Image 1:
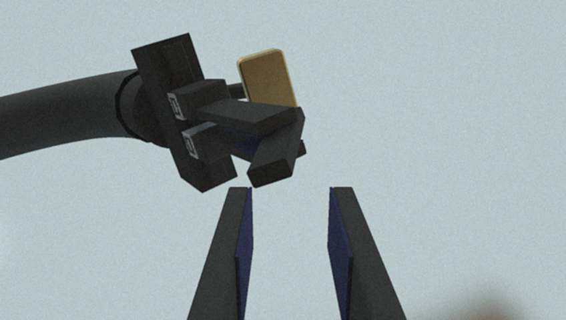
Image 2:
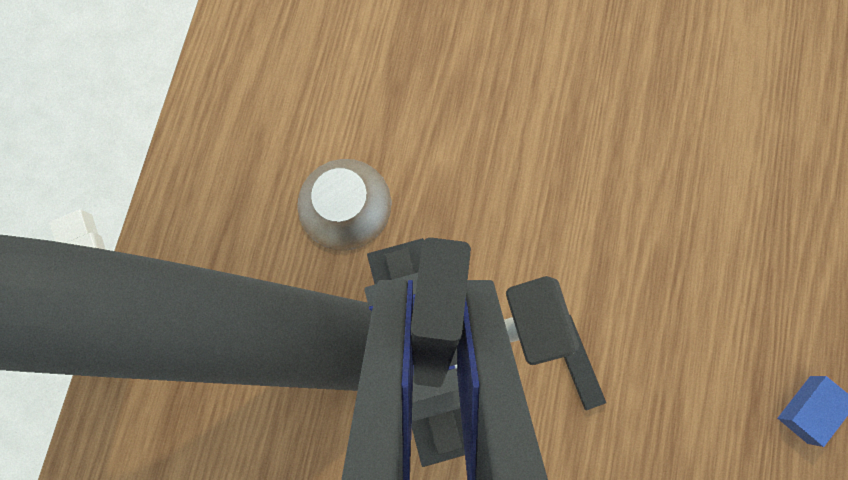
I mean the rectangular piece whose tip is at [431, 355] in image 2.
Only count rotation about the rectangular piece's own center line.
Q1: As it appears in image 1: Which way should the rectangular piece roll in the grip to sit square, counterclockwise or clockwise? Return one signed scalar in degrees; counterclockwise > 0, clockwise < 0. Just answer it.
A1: -7
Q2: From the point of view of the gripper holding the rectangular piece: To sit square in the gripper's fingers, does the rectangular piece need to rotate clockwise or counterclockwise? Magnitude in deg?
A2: Counterclockwise, 7 degrees
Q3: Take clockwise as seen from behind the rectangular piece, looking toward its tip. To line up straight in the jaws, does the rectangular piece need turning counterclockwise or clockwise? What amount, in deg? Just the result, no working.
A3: Counterclockwise, 7 degrees
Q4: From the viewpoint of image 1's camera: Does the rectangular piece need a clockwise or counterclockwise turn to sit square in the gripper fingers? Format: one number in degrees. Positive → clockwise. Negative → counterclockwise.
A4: +7
